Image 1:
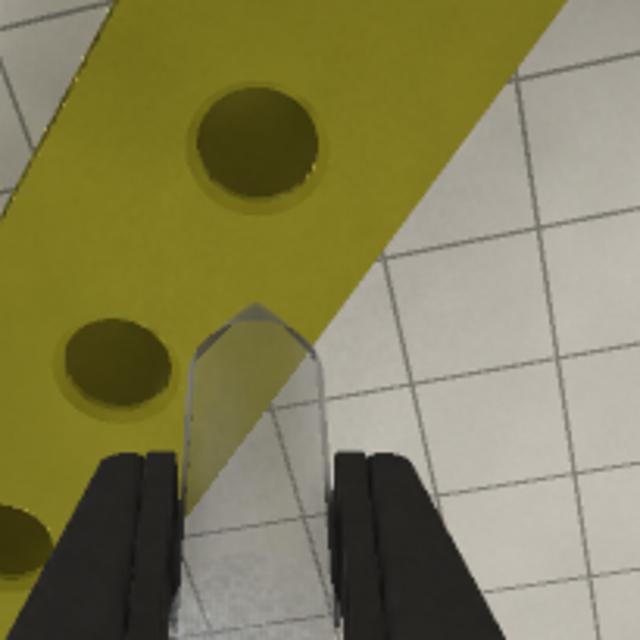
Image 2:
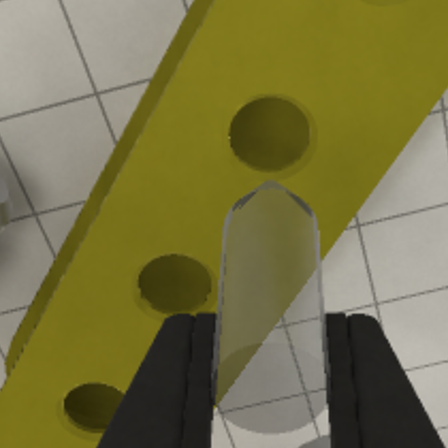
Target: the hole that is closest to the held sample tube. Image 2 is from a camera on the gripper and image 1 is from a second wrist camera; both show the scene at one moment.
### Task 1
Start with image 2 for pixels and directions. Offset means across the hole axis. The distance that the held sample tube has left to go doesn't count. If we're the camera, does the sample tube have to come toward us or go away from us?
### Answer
away from us

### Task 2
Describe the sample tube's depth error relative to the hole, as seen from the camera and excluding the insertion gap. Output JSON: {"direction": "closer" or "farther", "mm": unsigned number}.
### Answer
{"direction": "closer", "mm": 5.2}

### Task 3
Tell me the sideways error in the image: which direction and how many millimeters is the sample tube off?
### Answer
Left, 0.7 mm

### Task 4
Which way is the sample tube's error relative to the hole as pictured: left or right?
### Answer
Left

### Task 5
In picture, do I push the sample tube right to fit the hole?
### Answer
Yes

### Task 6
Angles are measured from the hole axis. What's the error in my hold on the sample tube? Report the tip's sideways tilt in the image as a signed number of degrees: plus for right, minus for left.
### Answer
3°

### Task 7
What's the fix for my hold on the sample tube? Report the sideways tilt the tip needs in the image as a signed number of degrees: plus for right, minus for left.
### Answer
-3°
